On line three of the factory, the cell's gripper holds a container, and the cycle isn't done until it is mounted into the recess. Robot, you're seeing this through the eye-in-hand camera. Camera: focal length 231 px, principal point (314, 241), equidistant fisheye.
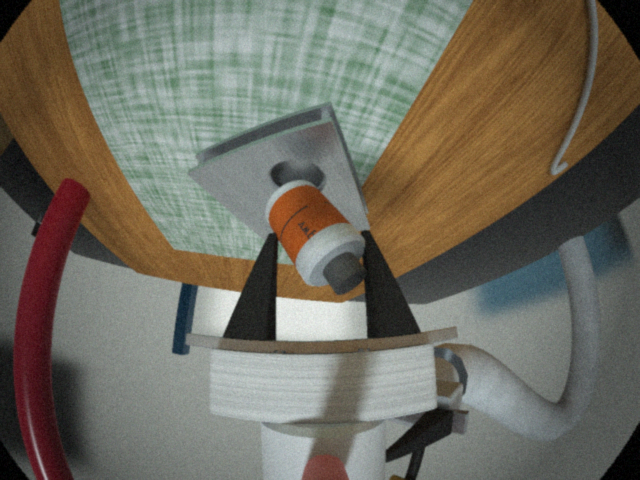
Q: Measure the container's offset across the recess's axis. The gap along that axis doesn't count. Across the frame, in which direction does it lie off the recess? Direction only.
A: left
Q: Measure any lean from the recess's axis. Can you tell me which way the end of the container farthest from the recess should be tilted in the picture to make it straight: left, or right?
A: Left
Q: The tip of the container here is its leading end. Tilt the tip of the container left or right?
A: Right
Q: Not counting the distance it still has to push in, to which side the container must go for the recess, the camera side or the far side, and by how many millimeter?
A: To the far side, 7.7 mm.
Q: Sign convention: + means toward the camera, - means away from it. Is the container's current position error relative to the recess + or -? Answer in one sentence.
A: The error is +.
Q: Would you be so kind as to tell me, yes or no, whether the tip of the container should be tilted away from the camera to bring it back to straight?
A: No
